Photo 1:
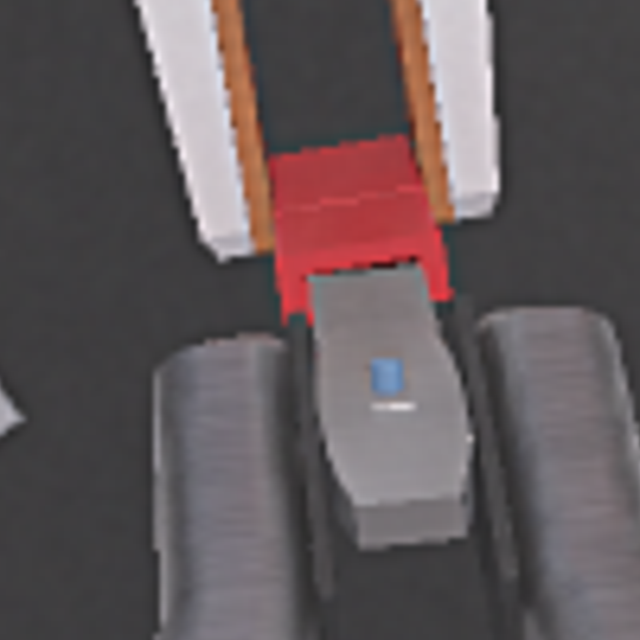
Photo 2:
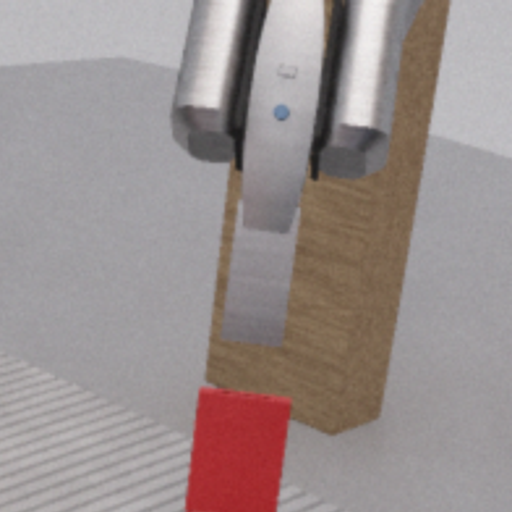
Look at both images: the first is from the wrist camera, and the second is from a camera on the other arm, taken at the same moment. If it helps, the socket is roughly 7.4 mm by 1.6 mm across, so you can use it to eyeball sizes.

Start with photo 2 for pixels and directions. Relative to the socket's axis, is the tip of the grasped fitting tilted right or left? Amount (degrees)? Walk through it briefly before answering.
Tip at [251, 343]
30 mm back along its center line: [288, 69]
If it were straight, that would be at [288, 67]
The difference has a component of 0.8 px right
At about 9.51 px/mm, that's 0.8 / 9.51 = 0.1 mm
Its rear end leans asin(0.1 / 30) = 0° that way
Answer: 0°
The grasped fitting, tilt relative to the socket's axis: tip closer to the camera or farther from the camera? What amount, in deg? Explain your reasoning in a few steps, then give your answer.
If it were straight, the grasped fitting would be seen about 84° from end-on
It's seen about 87° from end-on
Its rear end leans 87 - 84 = 3° farther from the camera, so its tip points closer to the camera
Answer: Closer, 3°
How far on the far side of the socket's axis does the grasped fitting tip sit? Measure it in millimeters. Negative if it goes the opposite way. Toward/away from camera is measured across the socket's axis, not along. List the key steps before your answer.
Photo 2: tip at [251, 343], socket at [245, 394]
Photo 1: tip at [365, 280], socket at [363, 278]
Let g be the gap along the axis, d the offset away from photo 2's camera, and s the offset to the right in photo 2
s ≈ -0.1 mm
In photo 2 it looks 5.6 mm out along the axis: 0.99 g + 0.15 d = 5.6
In photo 1 it looks 0.2 mm out along the axis: 0.23 g + 0.97 d - 0.03 s = 0.2
Solving: g = 5.8 mm, d = -1.2 mm
Answer: -1.2
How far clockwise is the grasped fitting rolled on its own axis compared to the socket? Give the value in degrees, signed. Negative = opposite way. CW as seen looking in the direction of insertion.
4
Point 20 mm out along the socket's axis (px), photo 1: [379, 361]
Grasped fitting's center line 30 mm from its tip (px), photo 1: [397, 451]
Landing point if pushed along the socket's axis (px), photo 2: [244, 396]
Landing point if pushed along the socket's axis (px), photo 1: [361, 258]
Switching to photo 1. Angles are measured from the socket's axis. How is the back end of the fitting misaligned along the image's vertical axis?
Tilted down
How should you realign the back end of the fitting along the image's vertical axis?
Tilt it up
